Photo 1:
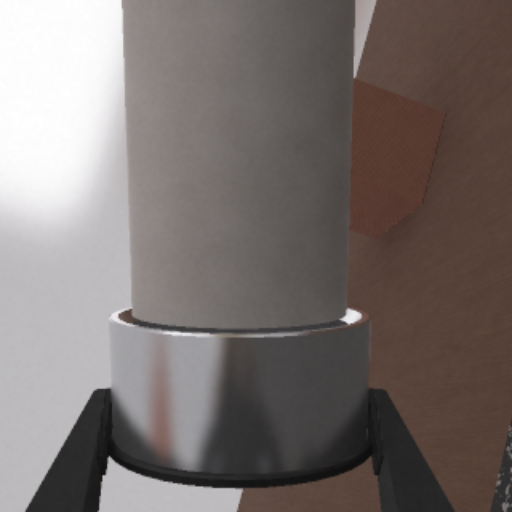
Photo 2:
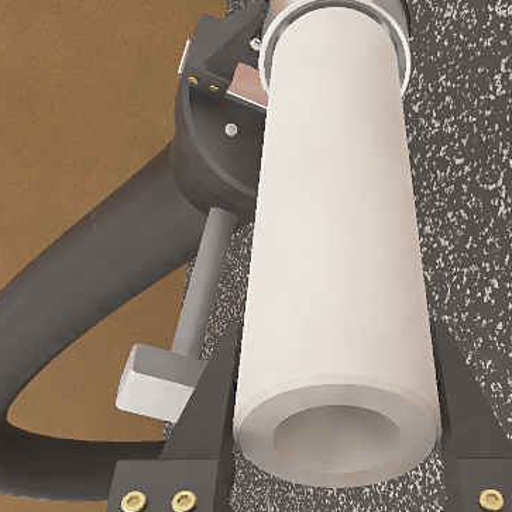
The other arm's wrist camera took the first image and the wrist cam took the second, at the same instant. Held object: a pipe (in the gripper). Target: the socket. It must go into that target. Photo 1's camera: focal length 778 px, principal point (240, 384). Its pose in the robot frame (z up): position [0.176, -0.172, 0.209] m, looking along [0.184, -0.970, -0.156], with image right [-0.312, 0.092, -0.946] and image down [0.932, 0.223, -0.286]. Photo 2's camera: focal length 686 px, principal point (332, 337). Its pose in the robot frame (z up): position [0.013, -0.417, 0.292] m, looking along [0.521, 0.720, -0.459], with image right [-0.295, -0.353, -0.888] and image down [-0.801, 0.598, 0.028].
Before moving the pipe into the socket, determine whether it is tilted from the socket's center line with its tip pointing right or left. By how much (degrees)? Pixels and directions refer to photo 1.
0°

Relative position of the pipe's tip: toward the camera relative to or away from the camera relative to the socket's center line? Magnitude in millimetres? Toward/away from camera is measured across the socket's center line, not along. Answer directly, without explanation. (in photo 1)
0.0 mm

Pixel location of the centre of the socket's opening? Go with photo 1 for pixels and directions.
(240, 313)

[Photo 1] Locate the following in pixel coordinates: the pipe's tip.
(239, 312)

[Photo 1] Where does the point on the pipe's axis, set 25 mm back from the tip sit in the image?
(239, 171)

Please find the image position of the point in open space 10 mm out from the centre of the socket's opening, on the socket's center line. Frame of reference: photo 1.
(240, 258)

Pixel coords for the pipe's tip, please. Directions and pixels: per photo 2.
(334, 70)

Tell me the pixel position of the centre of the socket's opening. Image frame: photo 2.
(335, 69)

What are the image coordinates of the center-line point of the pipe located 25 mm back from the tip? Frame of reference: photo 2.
(335, 114)

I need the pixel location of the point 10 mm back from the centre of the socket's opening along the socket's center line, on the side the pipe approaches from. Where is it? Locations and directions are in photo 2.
(335, 87)

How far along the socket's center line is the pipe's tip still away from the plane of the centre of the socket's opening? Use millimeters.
0.2 mm

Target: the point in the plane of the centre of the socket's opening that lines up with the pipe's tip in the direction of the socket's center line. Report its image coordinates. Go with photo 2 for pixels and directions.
(334, 69)

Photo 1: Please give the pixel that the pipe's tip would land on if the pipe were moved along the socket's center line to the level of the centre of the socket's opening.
(239, 313)
